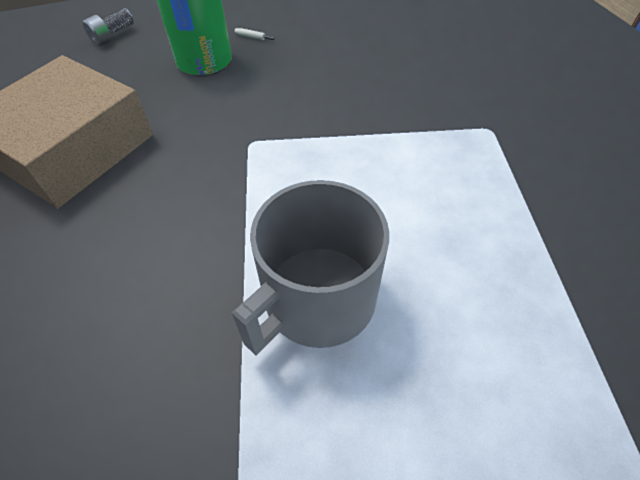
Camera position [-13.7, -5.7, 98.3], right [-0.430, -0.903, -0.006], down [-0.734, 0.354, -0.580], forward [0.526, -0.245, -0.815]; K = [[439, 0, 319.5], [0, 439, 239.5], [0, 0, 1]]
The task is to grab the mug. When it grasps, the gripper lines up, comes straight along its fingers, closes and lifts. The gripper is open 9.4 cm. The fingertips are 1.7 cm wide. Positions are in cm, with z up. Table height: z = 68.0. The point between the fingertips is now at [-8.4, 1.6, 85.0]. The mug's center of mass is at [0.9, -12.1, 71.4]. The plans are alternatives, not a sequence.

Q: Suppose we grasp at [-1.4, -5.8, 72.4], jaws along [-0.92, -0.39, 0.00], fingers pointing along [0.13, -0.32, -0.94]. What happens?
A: It's held firmly, and lifts cleanly.

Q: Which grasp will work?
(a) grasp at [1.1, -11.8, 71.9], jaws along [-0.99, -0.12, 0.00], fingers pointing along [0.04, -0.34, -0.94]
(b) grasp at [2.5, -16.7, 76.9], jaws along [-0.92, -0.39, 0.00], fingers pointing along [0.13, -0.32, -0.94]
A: (a)

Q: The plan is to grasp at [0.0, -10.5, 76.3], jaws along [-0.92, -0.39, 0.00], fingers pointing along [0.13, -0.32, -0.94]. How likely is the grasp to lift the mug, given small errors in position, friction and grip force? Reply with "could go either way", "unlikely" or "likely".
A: unlikely

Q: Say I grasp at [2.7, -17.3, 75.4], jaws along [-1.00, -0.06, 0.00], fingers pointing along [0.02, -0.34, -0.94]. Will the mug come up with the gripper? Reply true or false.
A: false

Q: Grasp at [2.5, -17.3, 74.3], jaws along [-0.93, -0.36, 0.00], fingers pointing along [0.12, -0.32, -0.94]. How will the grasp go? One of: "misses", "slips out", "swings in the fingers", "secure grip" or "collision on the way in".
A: slips out

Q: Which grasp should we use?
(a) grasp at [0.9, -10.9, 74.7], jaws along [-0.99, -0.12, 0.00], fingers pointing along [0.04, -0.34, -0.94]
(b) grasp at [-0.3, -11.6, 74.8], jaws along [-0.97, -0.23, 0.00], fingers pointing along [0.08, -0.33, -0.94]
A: (a)

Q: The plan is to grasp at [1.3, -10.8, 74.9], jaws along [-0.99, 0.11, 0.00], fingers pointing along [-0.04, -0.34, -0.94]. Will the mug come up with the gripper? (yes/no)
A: yes

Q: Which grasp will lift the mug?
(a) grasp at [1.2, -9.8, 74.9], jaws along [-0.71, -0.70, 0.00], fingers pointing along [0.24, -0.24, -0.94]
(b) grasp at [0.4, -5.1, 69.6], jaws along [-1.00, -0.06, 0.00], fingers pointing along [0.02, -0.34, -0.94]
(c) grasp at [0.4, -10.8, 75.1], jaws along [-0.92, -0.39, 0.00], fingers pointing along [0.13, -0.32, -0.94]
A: (c)
